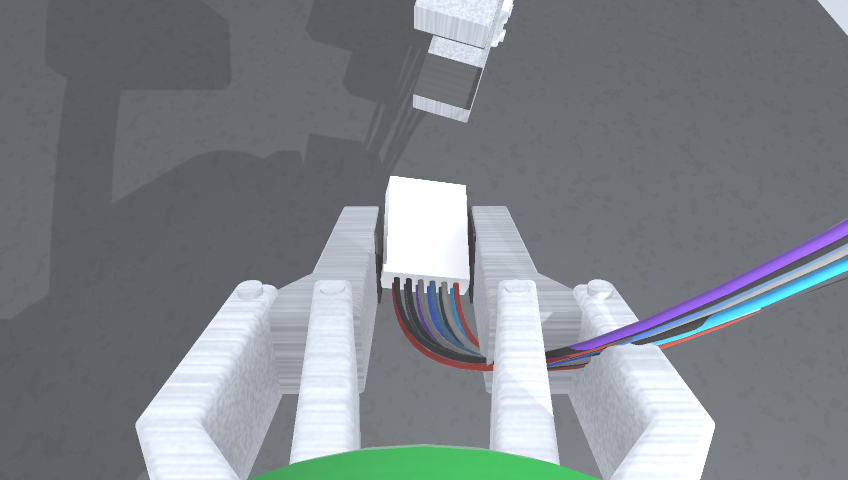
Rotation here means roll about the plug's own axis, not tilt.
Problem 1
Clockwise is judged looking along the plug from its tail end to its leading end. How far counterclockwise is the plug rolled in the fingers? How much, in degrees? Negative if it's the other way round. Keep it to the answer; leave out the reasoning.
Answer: -12
